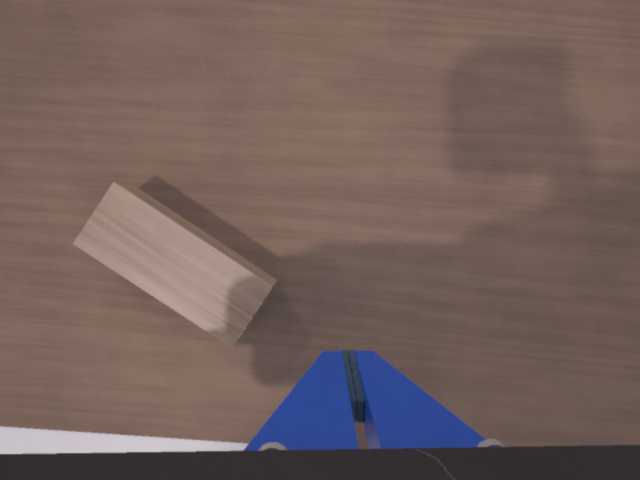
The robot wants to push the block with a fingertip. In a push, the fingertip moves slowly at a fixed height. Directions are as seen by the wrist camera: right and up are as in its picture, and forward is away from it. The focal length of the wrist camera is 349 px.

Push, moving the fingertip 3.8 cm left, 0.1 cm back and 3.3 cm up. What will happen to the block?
It slides, and turns counterclockwise by about 15° (seen from above).
